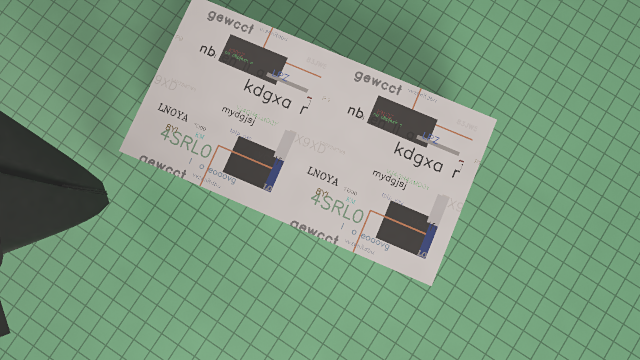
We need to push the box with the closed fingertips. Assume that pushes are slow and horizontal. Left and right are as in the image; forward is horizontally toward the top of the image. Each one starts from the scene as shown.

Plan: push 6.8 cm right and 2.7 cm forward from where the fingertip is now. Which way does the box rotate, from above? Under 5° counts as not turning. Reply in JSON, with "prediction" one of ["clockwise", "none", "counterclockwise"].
{"prediction": "clockwise"}

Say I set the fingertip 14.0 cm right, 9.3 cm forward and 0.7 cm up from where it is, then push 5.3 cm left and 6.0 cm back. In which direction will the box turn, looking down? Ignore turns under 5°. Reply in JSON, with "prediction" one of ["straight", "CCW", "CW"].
{"prediction": "CCW"}

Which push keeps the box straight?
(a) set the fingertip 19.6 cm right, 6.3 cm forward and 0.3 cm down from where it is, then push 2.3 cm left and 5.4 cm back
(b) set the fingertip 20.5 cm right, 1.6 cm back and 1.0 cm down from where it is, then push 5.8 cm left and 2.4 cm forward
(b)

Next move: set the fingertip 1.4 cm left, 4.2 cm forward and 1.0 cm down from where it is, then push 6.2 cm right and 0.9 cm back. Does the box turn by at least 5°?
No

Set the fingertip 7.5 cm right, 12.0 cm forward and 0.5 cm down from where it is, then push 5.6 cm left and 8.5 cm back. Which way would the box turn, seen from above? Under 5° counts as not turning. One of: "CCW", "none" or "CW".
CCW
